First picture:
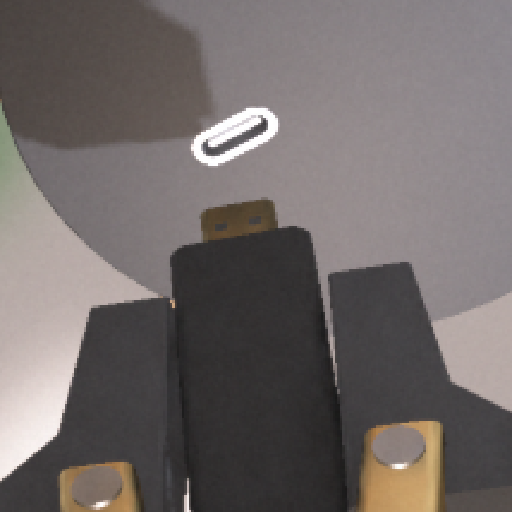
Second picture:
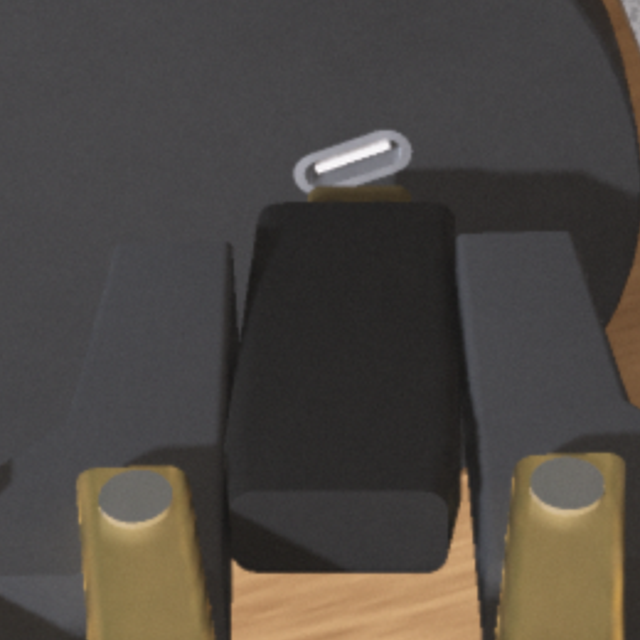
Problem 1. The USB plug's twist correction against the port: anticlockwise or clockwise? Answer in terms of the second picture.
The twist correction is anticlockwise.
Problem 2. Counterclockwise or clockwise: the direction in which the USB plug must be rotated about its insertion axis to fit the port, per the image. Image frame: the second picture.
counterclockwise
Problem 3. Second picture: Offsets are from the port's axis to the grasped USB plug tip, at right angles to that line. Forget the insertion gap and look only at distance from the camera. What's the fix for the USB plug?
Move it away from the camera.
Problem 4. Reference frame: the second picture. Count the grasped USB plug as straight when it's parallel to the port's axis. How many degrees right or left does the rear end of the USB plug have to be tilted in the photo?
3° right.
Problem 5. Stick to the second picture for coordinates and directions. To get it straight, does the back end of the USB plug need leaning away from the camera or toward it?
Away from the camera
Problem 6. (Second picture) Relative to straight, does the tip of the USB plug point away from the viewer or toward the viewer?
away
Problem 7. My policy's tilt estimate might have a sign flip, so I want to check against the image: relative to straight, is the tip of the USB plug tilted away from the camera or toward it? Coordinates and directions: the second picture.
The tip is tilted away from the camera.
